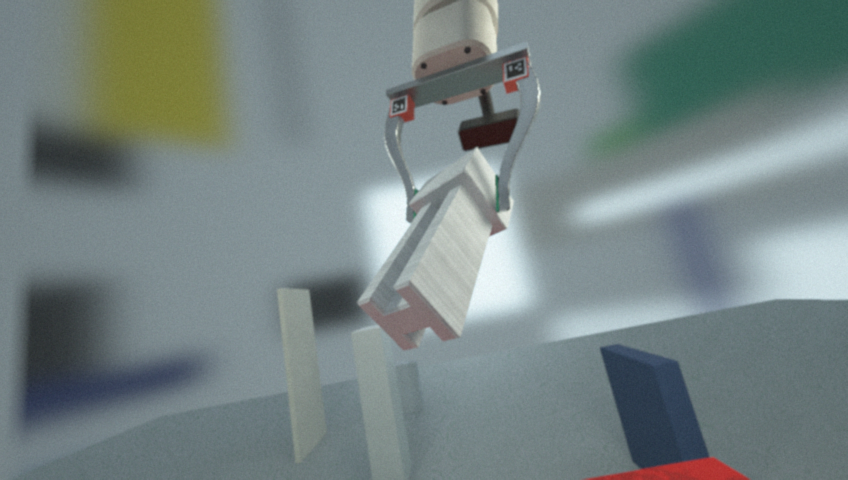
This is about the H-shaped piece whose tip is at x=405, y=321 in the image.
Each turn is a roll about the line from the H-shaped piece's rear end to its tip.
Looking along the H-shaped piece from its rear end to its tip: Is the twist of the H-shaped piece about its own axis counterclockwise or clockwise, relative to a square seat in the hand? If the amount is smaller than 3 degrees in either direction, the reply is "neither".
clockwise
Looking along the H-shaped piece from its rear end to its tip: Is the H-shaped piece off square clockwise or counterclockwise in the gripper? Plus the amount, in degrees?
21.7 degrees clockwise
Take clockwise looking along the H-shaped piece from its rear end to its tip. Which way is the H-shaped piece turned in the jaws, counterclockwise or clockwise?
clockwise
